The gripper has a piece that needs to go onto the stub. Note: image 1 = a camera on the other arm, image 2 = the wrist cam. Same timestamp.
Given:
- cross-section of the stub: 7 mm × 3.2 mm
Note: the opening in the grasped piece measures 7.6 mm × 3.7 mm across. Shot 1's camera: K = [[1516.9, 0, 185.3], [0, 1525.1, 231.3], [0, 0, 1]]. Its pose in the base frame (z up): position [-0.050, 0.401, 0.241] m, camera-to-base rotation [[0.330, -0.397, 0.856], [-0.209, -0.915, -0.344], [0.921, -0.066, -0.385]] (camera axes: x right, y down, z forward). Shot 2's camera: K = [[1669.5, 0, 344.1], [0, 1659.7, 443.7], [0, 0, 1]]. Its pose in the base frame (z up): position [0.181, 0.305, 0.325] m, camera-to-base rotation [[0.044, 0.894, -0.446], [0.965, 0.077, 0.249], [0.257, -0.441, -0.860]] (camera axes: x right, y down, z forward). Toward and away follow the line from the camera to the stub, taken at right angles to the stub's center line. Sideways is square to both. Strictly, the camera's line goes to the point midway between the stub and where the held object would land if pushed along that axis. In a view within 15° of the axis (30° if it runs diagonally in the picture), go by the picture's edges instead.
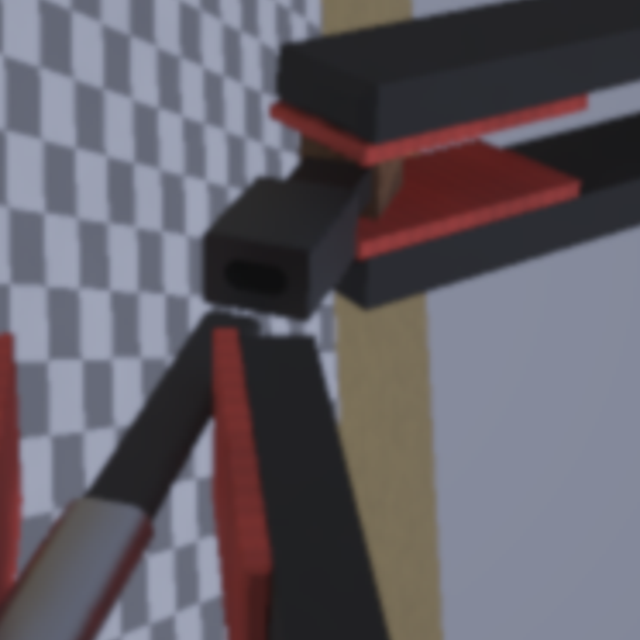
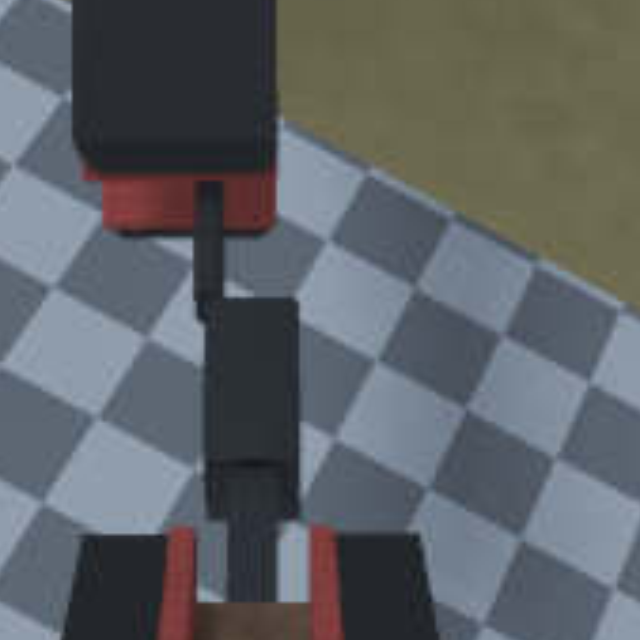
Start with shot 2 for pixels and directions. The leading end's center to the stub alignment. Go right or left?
Left
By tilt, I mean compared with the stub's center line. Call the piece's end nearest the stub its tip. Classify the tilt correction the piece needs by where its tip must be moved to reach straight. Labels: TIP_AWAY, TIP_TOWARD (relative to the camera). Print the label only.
TIP_TOWARD
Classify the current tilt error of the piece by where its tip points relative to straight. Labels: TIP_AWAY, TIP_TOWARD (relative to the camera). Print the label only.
TIP_AWAY
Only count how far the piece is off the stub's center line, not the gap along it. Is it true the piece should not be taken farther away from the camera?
No
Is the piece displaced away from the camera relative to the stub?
No
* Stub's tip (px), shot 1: (231, 324)
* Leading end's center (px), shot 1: (255, 277)
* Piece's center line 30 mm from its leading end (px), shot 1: (332, 183)
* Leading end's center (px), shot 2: (252, 332)
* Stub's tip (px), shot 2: (210, 308)
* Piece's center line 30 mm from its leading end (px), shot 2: (253, 604)
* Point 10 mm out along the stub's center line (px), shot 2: (210, 395)
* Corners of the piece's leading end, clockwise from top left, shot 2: (204, 295), (298, 295), (297, 365), (208, 366)
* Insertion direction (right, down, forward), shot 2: [-0.04, -0.91, 0.42]
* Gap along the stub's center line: 3.8 mm
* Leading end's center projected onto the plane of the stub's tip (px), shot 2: (251, 299)
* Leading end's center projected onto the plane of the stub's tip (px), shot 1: (246, 292)
